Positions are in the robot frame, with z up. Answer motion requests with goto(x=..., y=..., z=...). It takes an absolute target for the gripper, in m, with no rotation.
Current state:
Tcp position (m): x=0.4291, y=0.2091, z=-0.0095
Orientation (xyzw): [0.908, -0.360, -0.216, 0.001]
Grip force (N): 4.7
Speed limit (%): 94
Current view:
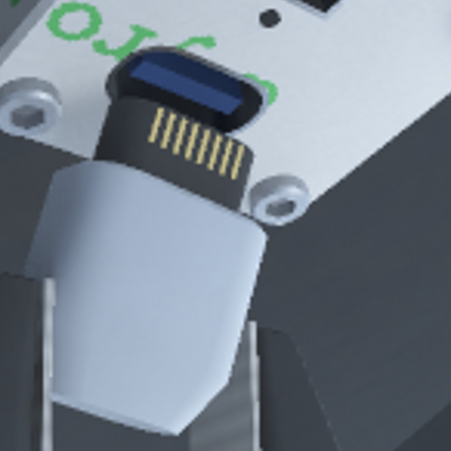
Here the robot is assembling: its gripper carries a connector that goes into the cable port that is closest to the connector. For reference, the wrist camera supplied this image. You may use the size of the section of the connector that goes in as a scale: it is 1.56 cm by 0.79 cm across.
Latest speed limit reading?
94%
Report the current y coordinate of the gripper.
0.2091 m
